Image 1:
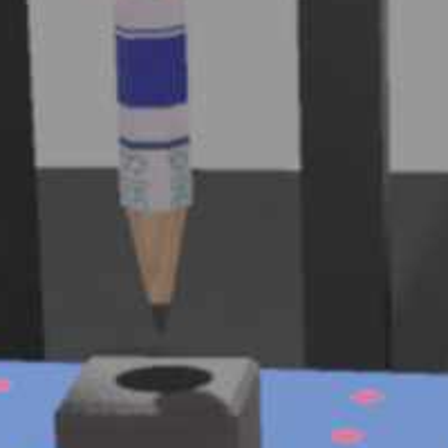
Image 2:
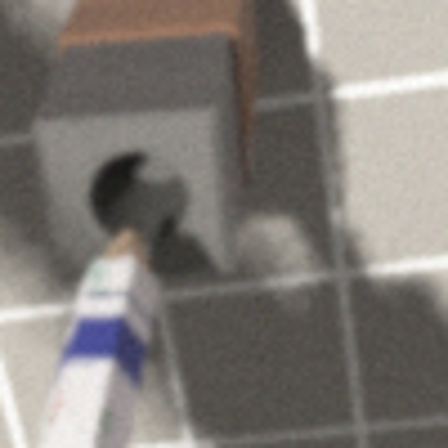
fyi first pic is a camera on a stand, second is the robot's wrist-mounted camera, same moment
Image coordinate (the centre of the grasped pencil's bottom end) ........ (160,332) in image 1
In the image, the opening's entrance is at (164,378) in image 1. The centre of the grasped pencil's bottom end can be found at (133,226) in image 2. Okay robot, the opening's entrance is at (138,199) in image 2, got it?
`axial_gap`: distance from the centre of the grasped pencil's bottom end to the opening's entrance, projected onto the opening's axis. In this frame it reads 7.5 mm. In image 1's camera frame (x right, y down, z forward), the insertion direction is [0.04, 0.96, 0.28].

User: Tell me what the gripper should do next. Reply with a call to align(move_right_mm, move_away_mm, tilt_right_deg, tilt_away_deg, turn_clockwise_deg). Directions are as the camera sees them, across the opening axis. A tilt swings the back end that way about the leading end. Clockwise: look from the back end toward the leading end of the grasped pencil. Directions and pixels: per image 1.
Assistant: align(0.3, 0.9, 0, 0, 0)
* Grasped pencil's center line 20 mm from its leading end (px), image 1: (156,201)
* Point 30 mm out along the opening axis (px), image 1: (157,182)
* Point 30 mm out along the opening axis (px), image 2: (116,294)
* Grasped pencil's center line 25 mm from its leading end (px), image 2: (114,310)
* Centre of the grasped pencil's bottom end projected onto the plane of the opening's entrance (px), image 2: (138,204)
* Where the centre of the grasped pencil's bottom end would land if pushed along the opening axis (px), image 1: (162,380)
